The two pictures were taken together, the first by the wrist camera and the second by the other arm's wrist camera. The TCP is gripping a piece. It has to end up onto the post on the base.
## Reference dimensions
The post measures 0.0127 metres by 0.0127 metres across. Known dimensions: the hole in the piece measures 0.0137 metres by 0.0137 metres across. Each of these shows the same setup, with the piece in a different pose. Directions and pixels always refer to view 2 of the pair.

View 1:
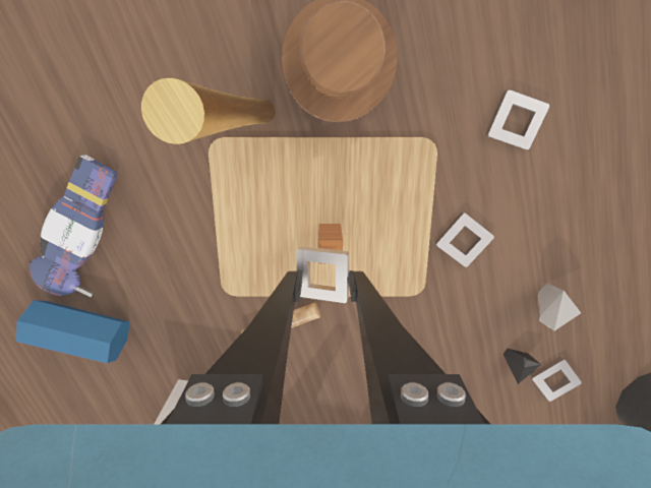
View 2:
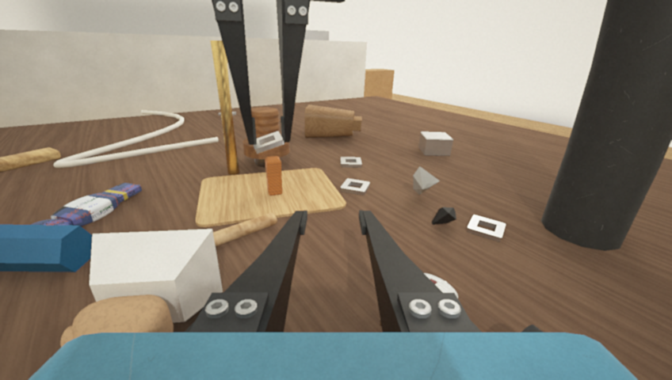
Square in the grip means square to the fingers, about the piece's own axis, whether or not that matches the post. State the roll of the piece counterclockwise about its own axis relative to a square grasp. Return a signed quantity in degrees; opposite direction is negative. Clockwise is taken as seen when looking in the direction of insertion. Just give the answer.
0

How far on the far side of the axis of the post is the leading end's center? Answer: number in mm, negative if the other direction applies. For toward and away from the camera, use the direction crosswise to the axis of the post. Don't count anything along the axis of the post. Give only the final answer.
-4.6

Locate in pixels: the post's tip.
[272, 157]

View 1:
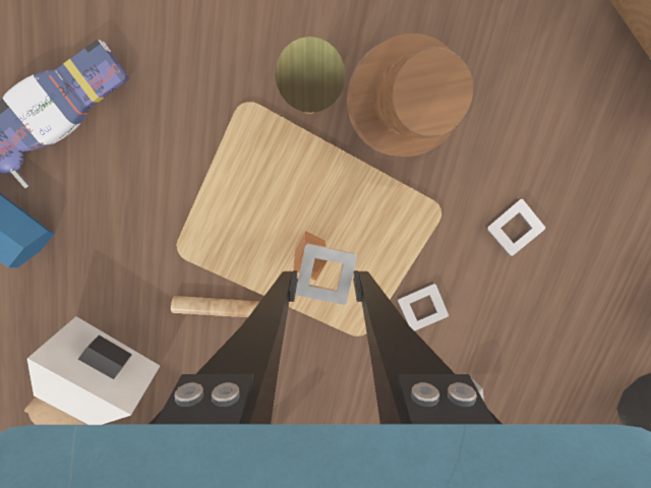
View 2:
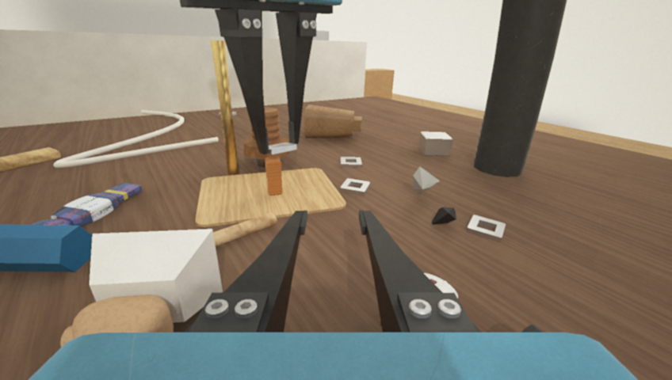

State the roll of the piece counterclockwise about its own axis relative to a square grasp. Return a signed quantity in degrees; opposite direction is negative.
-12

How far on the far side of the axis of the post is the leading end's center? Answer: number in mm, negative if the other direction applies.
+3.1

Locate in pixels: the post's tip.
[272, 157]

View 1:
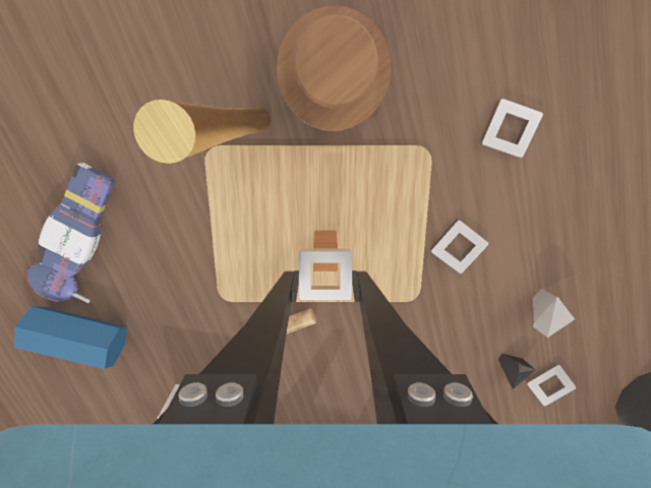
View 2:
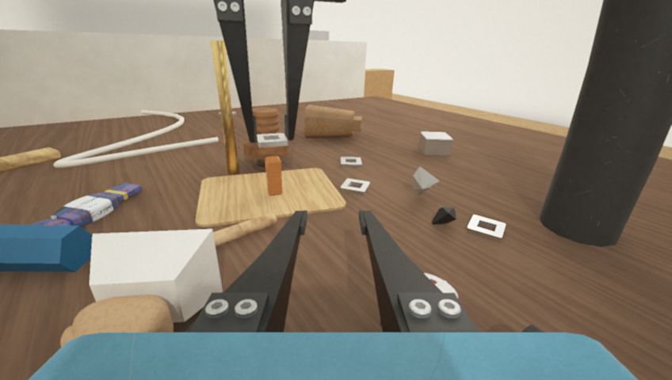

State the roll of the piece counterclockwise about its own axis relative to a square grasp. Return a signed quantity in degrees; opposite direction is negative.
0

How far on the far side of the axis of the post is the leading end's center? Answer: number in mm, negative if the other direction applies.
0.0

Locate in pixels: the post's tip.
[272, 157]

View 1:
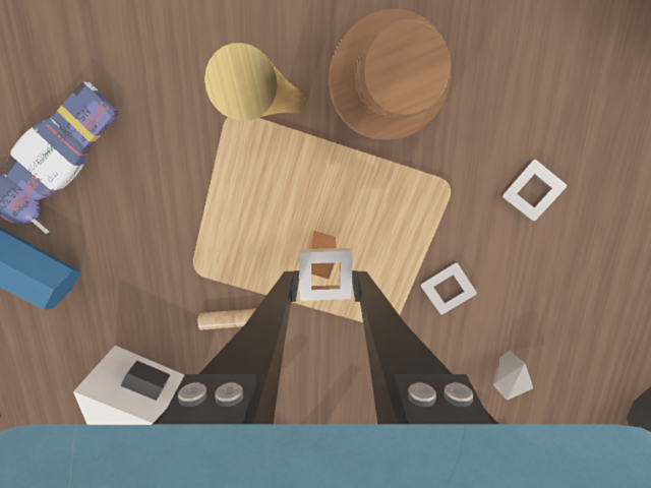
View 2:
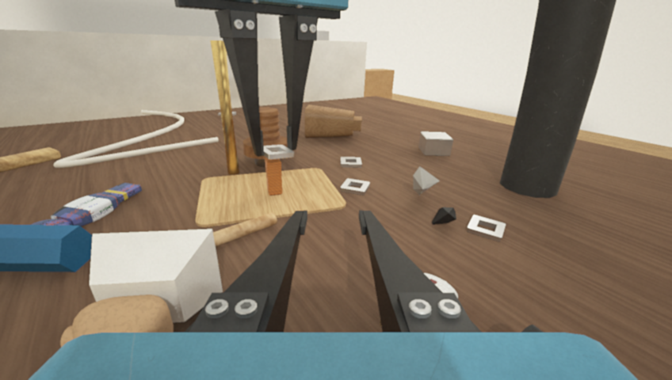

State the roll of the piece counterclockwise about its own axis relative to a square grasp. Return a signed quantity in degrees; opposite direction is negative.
0

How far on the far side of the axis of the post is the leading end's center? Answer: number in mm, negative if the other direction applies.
-0.7

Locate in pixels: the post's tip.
[272, 157]
